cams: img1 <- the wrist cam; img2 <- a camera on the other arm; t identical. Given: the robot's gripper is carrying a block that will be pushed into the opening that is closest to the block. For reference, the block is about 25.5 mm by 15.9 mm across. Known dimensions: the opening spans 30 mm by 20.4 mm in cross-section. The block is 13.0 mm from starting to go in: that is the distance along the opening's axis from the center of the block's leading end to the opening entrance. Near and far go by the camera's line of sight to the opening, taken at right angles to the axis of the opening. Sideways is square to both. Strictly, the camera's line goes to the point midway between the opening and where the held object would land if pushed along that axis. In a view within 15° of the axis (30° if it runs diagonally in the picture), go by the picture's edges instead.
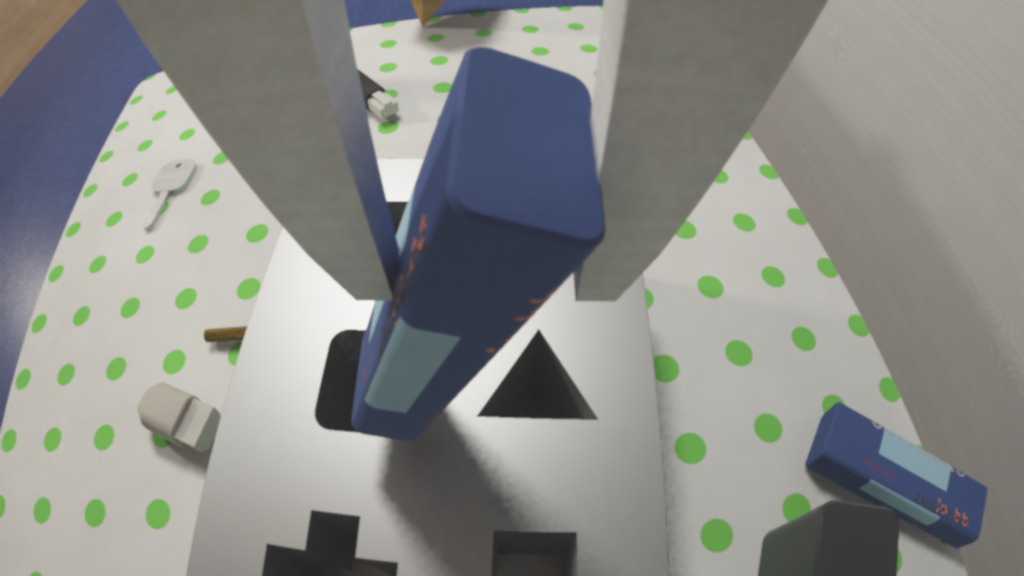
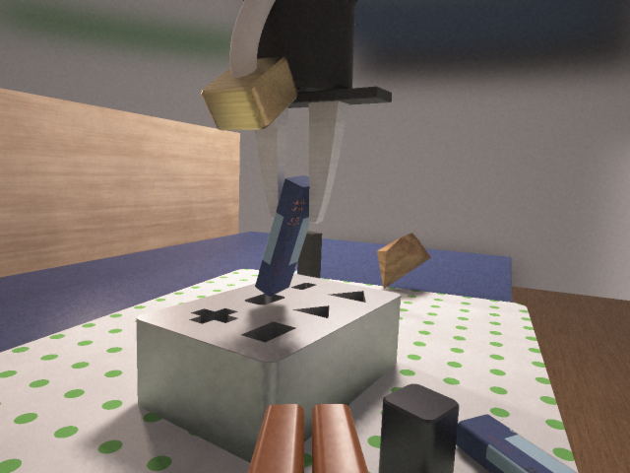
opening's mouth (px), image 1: (357, 378)
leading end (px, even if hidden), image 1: (390, 384)
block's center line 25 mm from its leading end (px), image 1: (411, 345)
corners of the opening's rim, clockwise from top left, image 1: (332, 328), (403, 331), (387, 435), (310, 428)
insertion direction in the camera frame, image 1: [0.00, 0.58, 0.81]
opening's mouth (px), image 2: (265, 298)
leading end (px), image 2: (272, 286)
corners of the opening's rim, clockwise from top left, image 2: (241, 300), (267, 292), (287, 297), (262, 305)
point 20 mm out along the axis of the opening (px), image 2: (265, 273)
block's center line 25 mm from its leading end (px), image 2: (281, 257)
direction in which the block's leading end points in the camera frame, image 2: [-0.29, 0.87, 0.39]
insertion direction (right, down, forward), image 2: [-0.04, 0.99, 0.14]
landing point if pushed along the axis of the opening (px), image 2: (271, 304)
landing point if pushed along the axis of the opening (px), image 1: (400, 407)
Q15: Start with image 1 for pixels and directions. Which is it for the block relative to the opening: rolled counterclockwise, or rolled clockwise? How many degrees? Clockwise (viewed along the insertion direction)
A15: 2° counterclockwise
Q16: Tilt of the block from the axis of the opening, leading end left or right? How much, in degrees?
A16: 15° left
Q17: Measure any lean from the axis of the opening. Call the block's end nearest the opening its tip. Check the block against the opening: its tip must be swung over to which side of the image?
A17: Right
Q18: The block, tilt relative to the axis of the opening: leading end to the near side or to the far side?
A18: far side
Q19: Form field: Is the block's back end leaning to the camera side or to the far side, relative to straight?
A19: The back end leans 16° to the camera side.
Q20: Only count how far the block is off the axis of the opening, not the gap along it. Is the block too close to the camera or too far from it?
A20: Too close
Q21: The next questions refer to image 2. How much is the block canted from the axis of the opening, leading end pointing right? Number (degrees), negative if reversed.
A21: -13
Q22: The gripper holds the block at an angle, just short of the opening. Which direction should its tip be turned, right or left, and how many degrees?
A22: Right, 13 degrees
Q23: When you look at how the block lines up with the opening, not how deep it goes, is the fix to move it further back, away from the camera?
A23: Yes
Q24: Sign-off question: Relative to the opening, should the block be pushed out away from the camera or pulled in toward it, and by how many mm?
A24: Out away from the camera, 13 mm
